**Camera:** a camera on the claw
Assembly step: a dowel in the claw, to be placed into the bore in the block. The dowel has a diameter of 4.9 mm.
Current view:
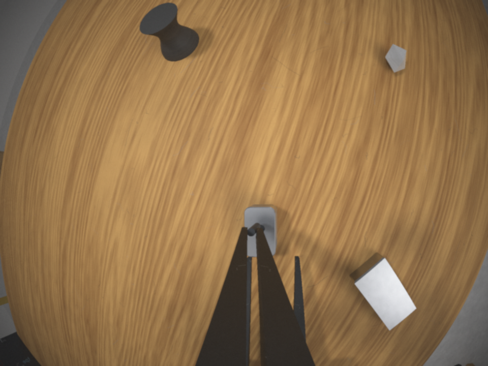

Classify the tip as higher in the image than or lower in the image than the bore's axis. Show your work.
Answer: Tip at (257, 226), bore at (260, 228)
Gap along the axis ≈ 9.6 mm
Pushed straight in, it lands at (258, 223)
Its miss has a component of 4.9 px up in the image
Scale that way ≈ 1.3 px/mm
Offset = 4.9 / 1.3 = 3.8 mm
Answer: higher
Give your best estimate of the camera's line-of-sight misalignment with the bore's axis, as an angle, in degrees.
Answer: 13
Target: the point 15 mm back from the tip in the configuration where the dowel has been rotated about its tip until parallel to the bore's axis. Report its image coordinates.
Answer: (253, 230)
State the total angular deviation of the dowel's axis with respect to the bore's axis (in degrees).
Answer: 3
